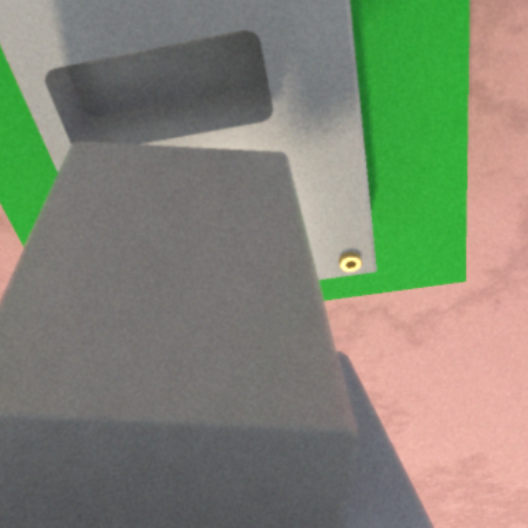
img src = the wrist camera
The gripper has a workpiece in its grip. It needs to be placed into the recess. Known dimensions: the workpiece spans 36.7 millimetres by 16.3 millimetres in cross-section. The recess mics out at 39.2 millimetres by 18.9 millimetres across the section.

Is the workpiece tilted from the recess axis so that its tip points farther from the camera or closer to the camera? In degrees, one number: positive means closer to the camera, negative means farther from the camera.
-12
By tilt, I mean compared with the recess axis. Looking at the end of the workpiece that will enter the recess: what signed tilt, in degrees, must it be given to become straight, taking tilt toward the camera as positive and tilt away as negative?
12°
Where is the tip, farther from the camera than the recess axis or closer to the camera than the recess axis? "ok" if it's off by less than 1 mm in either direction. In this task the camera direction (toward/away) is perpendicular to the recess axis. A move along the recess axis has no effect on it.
Farther
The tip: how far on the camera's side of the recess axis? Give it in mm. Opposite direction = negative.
-8.6
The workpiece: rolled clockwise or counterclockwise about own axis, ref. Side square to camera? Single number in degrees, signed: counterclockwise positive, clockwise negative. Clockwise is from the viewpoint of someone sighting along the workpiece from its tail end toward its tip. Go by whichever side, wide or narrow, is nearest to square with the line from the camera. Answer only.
3
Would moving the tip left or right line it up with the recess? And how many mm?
Left, 4.8 mm
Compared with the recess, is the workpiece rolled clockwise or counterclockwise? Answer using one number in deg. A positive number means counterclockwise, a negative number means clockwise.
-16
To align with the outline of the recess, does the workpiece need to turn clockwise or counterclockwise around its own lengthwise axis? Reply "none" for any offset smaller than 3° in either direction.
Counterclockwise
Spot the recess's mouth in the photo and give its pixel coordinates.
x=160, y=96
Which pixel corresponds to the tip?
x=177, y=189
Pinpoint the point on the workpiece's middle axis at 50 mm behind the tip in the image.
x=159, y=398
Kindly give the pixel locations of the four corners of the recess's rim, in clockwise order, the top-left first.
x=40, y=71, x=257, y=27, x=275, y=119, x=75, y=155
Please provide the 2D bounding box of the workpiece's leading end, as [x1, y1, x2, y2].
[69, 140, 289, 236]
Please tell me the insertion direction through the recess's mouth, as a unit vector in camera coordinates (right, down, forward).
[0.03, -0.63, 0.77]
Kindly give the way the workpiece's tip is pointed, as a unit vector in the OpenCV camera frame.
[0.01, -0.46, 0.89]
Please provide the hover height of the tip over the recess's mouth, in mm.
15.8 mm
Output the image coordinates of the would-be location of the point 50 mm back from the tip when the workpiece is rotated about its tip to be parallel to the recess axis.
x=155, y=458
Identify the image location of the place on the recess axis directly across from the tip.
x=153, y=146
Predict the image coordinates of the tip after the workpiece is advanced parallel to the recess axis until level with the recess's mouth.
x=181, y=137
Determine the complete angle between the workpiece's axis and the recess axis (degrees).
12°
